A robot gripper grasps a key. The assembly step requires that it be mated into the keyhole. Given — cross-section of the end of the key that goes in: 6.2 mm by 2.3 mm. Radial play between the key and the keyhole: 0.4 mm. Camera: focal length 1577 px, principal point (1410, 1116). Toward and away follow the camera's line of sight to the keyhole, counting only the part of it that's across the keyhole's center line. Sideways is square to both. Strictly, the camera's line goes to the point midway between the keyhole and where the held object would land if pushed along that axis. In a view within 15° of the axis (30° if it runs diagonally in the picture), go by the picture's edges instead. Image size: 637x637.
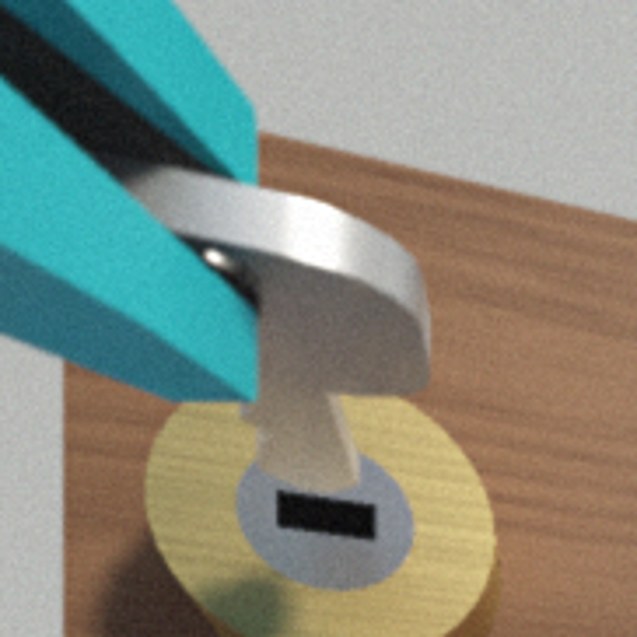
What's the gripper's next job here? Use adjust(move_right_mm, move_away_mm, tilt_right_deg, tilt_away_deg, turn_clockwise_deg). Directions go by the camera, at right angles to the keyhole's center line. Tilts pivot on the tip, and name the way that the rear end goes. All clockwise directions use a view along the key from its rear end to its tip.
adjust(-0.3, 0.1, 0, 0, 0)
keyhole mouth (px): (327, 516)
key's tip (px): (314, 475)
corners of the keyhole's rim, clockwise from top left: (275, 489), (377, 505), (377, 541), (275, 527)
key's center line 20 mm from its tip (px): (269, 367)
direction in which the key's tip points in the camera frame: [-0.47, 0.00, 0.88]
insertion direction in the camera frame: [-0.46, 0.00, 0.89]
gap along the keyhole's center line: 9 mm
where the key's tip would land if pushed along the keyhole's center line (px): (331, 516)
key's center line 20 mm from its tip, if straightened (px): (268, 366)
